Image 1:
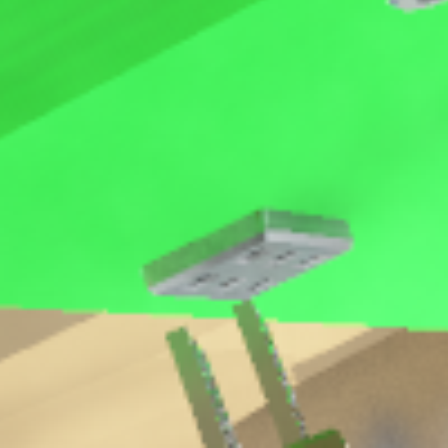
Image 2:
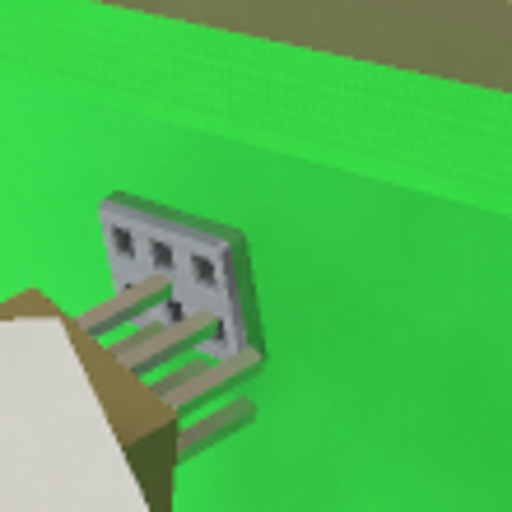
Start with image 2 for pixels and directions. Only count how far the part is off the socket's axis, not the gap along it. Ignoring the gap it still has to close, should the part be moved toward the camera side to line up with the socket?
No
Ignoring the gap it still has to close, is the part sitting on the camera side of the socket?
Yes
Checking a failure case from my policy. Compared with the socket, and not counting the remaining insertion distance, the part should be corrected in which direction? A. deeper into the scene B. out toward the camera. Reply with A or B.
A
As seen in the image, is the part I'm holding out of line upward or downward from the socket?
downward
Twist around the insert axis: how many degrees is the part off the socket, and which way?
22°, clockwise
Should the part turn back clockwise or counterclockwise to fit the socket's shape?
counterclockwise
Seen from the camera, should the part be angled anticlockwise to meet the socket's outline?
Yes
